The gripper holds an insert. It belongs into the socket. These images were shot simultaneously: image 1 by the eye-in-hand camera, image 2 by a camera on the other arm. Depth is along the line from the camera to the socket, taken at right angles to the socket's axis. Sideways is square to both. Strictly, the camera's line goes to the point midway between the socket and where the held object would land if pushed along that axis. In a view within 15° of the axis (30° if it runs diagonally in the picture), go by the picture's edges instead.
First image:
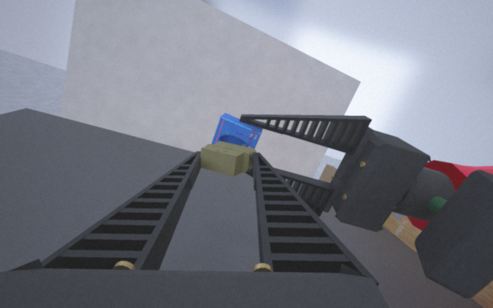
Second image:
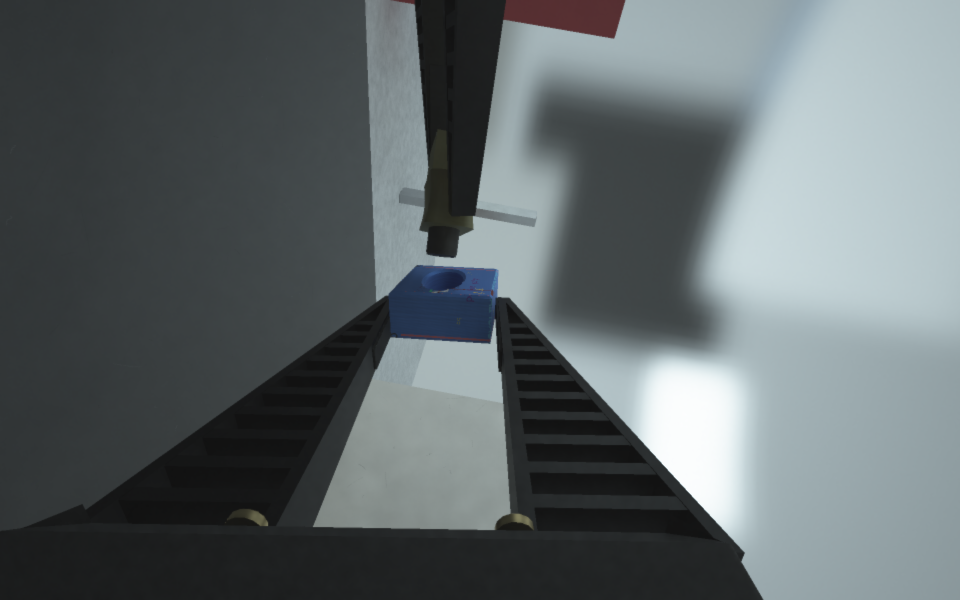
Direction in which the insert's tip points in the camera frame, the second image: [-0.12, 0.99, 0.05]
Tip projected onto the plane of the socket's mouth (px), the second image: [441, 284]
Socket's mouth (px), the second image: [444, 278]
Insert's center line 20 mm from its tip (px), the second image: [448, 197]
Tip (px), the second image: [441, 255]

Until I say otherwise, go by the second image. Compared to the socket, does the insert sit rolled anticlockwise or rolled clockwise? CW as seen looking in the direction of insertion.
Anticlockwise

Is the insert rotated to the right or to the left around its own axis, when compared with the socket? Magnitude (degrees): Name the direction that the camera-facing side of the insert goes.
Right, 16 deg
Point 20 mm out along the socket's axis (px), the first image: [228, 153]

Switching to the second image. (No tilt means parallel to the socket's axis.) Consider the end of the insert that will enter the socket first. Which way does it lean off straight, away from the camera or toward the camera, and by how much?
Toward the camera, 15°

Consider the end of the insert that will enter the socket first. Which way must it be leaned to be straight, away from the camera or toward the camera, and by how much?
Away from the camera, 15°
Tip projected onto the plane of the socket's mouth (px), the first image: [241, 148]
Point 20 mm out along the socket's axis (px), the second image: [444, 224]

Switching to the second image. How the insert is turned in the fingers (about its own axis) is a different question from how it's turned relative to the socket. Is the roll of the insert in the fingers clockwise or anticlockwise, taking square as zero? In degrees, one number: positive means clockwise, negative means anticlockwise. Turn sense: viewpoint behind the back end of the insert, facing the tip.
7
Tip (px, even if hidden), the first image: [239, 152]
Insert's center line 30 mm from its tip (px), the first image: [222, 159]

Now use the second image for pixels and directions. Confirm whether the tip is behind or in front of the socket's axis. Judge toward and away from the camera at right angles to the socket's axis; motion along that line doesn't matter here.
In front
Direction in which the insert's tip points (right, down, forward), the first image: [0.37, -0.18, 0.91]
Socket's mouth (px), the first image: [233, 144]

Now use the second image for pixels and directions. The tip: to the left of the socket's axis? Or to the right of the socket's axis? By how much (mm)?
Left, 1.2 mm

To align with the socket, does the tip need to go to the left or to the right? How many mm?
Right, 1.2 mm

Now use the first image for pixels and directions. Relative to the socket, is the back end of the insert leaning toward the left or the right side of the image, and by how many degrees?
Toward the left side, 17 degrees

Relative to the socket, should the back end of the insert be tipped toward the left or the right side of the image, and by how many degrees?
Toward the right side, 17 degrees

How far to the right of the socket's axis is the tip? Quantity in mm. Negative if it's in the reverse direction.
7.4

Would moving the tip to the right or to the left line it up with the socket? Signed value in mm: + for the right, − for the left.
-7.4
